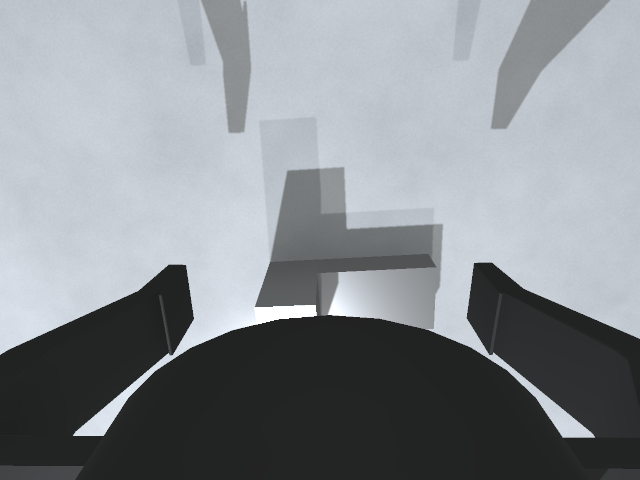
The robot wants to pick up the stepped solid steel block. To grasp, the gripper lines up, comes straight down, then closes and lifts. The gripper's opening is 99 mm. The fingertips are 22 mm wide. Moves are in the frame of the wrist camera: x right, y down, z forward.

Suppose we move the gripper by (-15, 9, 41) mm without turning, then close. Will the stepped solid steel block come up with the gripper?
Yes.
